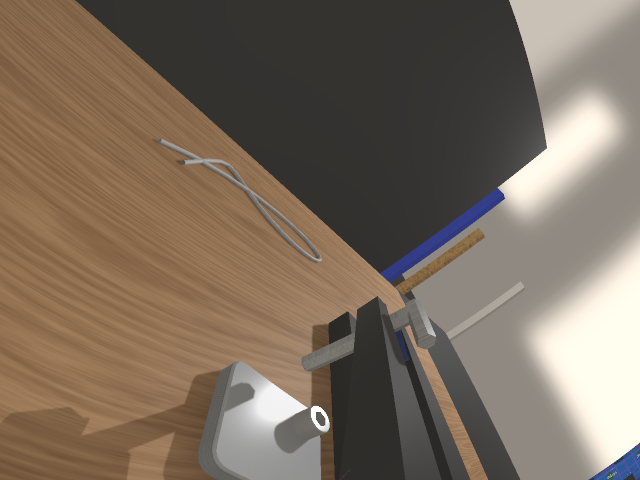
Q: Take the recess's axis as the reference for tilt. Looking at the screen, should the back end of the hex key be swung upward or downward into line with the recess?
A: upward

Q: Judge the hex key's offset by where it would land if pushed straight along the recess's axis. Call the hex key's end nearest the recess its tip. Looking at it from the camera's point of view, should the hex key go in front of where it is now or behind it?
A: front

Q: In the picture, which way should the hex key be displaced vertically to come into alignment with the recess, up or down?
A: Down

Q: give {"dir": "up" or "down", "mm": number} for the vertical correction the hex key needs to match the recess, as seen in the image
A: {"dir": "down", "mm": 21.9}

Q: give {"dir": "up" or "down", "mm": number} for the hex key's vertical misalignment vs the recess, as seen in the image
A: {"dir": "up", "mm": 21.9}

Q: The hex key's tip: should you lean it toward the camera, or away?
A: away

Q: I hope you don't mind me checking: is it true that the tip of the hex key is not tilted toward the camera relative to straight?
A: No

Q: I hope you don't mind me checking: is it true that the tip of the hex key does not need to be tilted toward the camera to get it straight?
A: Yes
